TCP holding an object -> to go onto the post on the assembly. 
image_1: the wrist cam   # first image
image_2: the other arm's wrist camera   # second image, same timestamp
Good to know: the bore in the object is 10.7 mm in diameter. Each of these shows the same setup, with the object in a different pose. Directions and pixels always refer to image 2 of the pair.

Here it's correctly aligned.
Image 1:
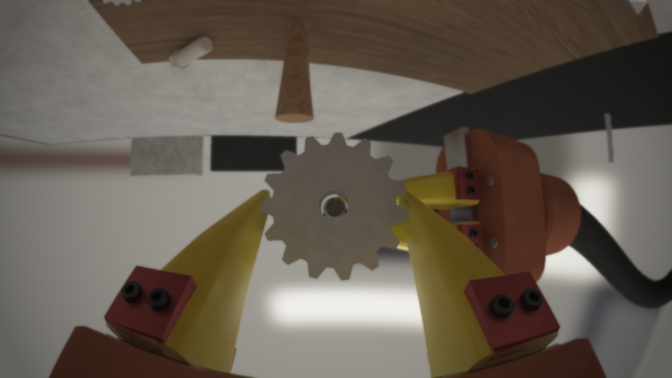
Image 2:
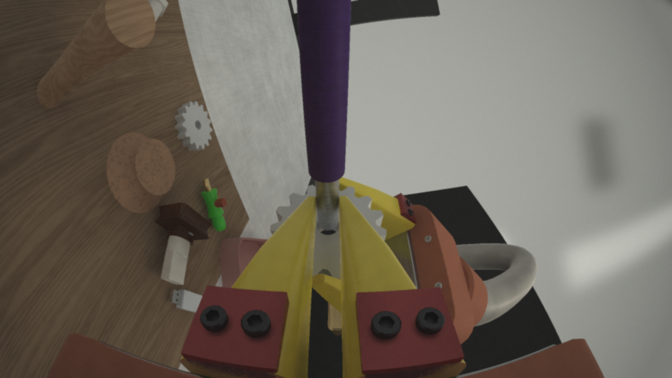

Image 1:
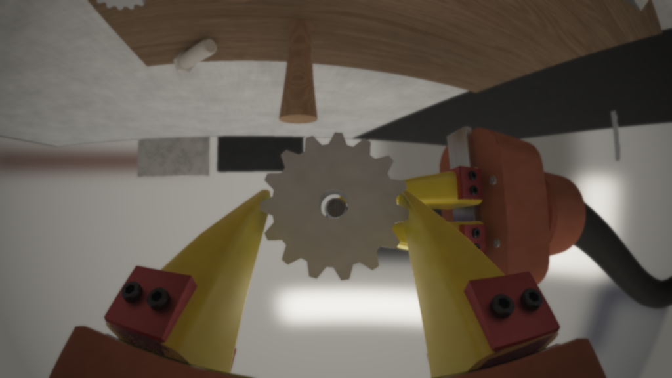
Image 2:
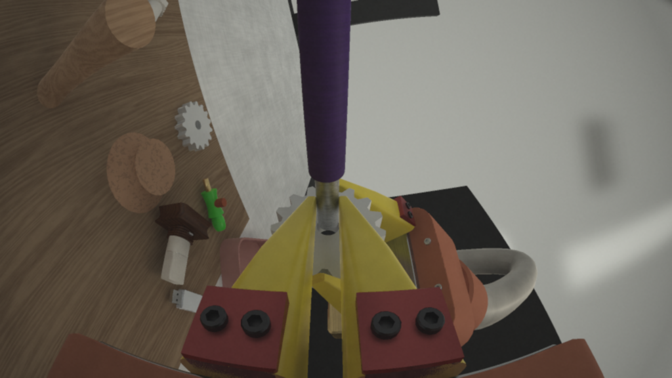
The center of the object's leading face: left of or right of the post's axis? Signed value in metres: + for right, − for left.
0.000
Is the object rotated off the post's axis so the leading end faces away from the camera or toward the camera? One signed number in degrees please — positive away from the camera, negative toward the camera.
1
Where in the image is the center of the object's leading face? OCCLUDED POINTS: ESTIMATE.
[328, 225]

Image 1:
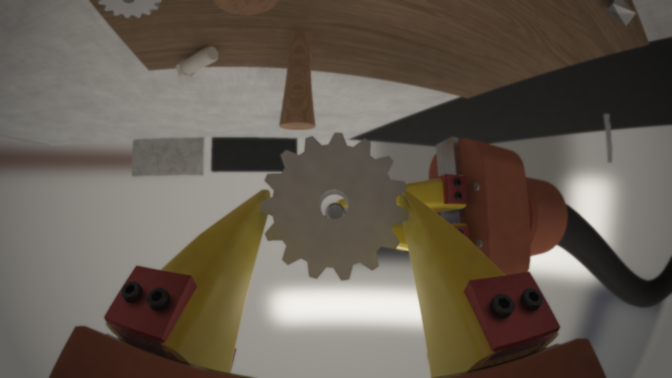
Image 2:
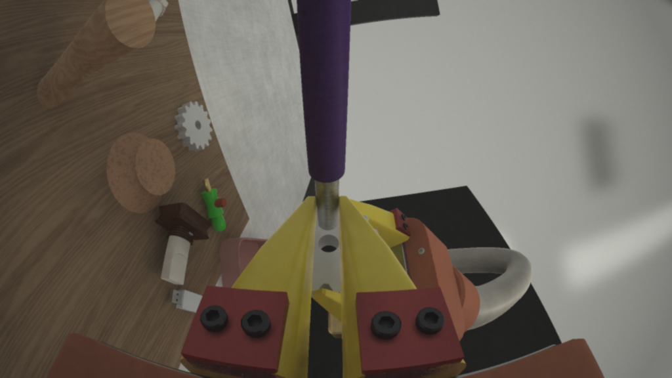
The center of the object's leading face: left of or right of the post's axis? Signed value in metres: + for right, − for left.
0.000
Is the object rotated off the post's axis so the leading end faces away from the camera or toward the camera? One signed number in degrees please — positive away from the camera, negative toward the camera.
0
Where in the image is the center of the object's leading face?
[328, 243]

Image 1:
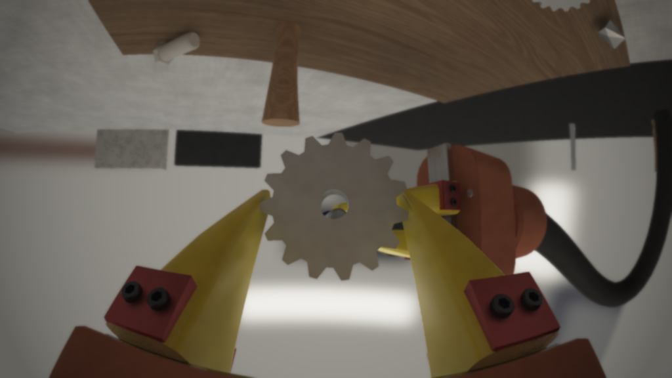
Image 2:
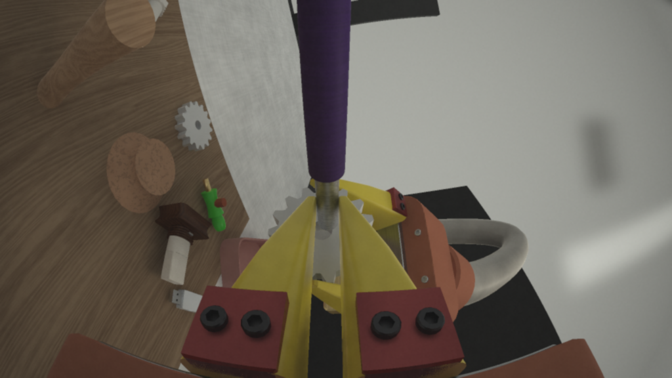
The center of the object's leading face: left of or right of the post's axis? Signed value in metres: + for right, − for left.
-0.003
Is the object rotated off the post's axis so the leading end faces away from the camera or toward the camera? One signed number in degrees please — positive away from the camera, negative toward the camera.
-9
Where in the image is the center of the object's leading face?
[321, 230]

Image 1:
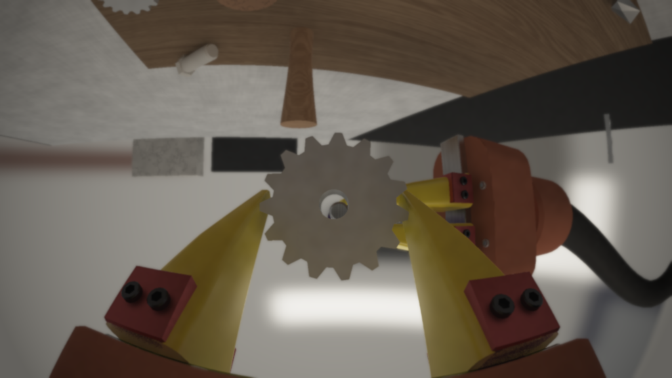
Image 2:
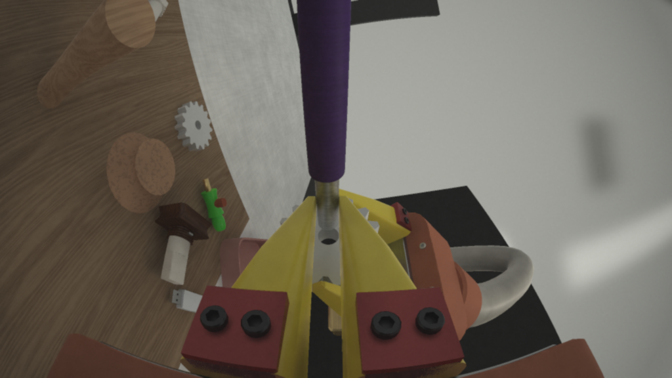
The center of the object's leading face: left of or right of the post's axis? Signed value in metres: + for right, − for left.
0.000
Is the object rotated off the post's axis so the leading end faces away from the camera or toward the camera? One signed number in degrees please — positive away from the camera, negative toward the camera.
0
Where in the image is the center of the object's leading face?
[328, 235]

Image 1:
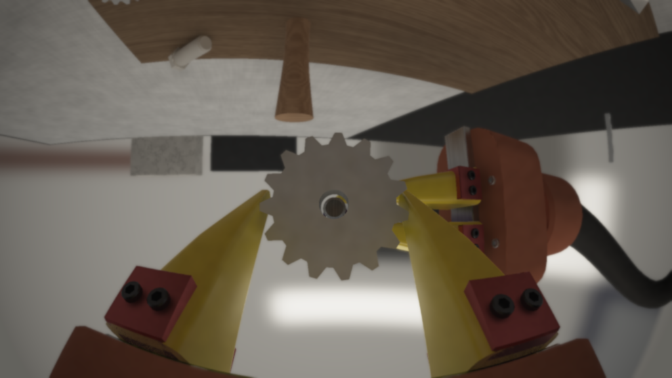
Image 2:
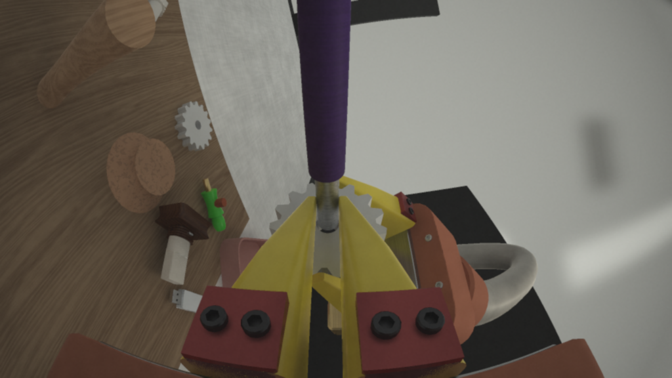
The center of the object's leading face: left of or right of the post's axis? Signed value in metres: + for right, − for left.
0.000
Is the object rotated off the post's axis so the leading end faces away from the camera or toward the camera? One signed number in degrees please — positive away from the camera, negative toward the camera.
0
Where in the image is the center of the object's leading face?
[327, 223]
